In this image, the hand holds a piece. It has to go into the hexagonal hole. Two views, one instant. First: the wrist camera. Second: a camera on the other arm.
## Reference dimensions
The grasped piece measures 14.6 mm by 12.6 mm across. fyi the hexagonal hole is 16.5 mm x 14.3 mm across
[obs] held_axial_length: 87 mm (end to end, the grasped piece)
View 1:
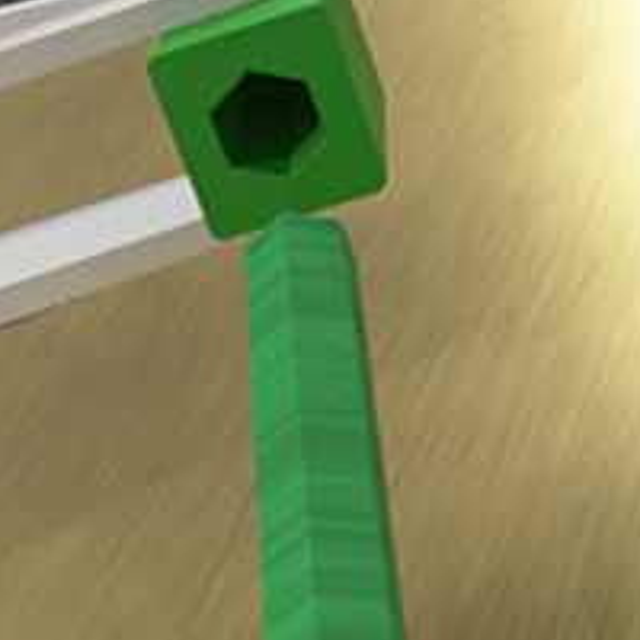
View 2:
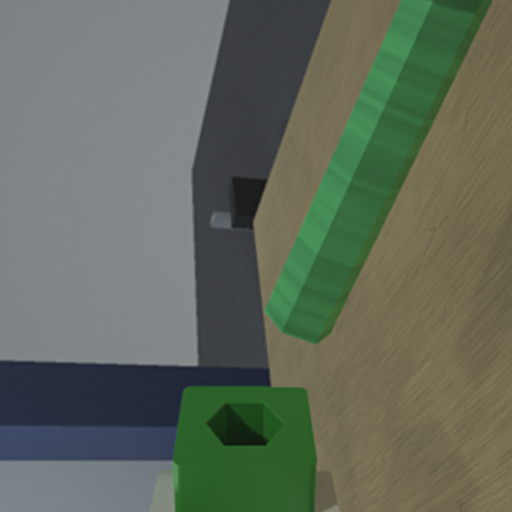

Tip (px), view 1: x=300, y=253
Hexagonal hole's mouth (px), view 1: x=268, y=124
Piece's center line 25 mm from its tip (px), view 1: x=314, y=402
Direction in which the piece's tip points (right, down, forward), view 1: [-0.09, -0.56, 0.83]
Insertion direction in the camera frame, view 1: [0.01, -0.24, 0.97]
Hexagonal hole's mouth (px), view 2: x=245, y=422
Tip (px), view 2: x=297, y=322
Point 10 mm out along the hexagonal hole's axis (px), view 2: x=245, y=382
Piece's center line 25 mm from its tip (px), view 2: x=346, y=215
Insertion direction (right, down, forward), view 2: [-0.01, 0.94, 0.33]
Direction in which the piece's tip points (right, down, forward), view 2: [-0.36, 0.88, 0.33]
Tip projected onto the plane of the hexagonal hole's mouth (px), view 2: x=294, y=416
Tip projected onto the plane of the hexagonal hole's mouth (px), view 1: x=307, y=188
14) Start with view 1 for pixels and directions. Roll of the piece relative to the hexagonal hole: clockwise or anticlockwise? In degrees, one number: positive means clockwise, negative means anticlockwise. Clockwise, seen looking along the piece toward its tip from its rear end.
+2
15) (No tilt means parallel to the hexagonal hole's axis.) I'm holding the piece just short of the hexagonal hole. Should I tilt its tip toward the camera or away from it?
Away from the camera.
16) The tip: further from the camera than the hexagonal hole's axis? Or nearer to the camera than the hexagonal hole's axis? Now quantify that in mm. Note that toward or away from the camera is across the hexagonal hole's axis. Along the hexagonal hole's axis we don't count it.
8.4 mm further
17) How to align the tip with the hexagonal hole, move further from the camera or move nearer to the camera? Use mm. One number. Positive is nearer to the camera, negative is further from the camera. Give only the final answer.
+8.4
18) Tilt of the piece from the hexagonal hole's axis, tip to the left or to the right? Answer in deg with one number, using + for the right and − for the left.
-8
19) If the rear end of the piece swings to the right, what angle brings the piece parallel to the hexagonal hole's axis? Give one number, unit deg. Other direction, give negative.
-8
